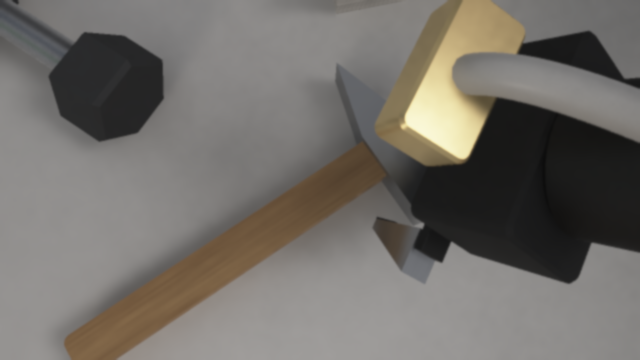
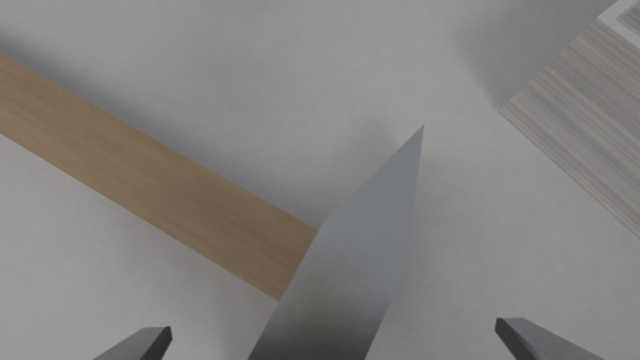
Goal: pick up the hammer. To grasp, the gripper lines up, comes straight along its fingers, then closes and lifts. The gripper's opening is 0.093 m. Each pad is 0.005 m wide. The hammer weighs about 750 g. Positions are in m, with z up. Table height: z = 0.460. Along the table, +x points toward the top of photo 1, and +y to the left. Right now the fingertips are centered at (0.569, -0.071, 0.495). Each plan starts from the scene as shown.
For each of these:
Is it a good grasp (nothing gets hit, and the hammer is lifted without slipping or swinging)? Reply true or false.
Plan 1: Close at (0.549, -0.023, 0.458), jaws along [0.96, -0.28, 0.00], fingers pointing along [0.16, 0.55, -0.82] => false
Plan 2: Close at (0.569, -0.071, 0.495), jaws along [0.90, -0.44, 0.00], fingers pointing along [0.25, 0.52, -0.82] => false
